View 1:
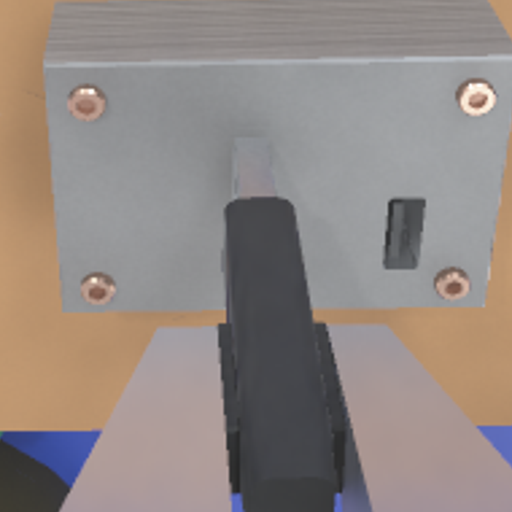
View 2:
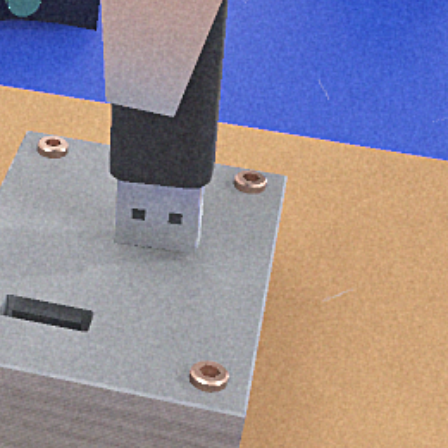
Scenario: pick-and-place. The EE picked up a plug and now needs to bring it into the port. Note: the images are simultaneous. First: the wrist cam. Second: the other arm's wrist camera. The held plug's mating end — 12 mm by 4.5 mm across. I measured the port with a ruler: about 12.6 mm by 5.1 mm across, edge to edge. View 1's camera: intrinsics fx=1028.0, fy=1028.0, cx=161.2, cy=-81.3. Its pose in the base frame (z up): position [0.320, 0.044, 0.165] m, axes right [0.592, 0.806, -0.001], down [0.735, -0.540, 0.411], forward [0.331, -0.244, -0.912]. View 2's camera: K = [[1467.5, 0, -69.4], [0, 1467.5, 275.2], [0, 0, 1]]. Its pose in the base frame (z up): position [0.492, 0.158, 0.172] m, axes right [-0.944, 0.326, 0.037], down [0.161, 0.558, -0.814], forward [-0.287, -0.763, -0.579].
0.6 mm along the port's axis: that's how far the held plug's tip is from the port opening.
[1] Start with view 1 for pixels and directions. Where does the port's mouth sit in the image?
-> (403, 234)

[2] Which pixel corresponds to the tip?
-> (249, 170)

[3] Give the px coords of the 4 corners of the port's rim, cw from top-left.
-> (388, 198), (426, 198), (418, 268), (382, 269)

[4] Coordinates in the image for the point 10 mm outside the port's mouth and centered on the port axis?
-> (420, 287)

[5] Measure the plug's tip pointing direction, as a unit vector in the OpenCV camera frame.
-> [-0.01, -0.48, 0.88]

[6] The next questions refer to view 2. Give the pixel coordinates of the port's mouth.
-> (46, 312)

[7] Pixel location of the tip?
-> (157, 241)

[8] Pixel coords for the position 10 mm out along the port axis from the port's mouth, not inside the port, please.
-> (52, 252)

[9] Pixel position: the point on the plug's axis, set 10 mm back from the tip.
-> (160, 182)

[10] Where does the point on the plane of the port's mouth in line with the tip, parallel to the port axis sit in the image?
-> (156, 244)

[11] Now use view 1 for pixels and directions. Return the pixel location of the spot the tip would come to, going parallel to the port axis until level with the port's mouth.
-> (249, 167)

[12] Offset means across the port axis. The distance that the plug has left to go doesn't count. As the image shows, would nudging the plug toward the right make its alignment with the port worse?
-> No

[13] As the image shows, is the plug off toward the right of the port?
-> No

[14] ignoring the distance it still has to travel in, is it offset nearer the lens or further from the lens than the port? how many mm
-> nearer the lens, 16.3 mm

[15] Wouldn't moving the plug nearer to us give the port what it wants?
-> No

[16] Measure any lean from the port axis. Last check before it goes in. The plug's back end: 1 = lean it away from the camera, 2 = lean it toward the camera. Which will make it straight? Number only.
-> 2

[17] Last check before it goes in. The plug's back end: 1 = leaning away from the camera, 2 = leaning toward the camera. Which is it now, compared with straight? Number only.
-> 1

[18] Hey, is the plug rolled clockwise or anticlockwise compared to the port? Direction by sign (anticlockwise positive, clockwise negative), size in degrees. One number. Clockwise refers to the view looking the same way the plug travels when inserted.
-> 0.0

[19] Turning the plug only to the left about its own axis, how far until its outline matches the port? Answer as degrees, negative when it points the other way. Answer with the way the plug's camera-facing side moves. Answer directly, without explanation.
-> 0.0
